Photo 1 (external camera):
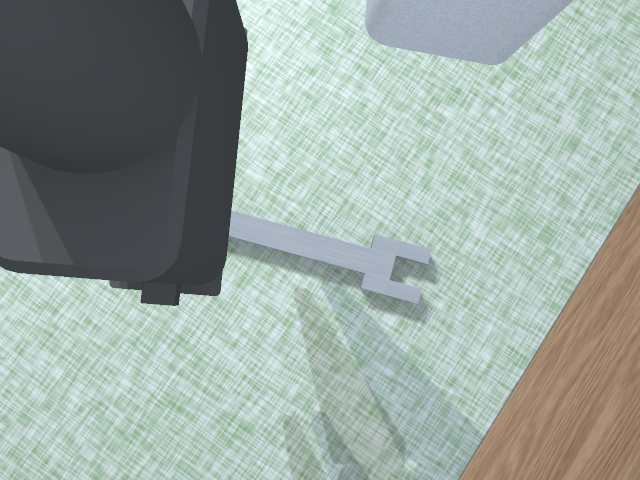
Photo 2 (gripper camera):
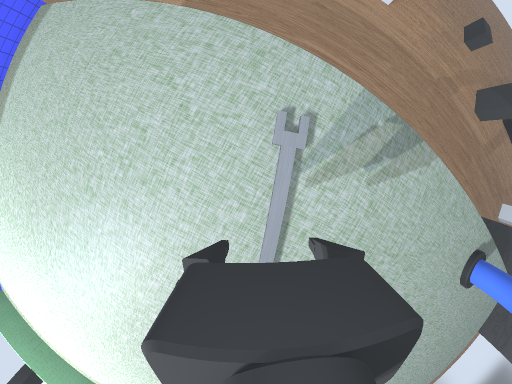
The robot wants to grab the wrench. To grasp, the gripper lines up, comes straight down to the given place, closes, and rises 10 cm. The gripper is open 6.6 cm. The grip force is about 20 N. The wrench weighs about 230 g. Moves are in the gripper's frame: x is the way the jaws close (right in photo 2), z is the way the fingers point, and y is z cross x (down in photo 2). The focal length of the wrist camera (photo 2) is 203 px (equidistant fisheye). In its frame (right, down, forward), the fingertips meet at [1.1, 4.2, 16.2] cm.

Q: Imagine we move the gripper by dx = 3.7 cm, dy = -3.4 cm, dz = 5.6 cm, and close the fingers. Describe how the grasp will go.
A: It's held firmly, and lifts cleanly.

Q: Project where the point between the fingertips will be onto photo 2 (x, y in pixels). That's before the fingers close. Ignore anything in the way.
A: [300, 190]

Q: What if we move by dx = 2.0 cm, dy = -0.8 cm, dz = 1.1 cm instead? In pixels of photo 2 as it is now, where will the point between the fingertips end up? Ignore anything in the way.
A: [291, 228]

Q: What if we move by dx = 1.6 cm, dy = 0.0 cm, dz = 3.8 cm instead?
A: [282, 228]
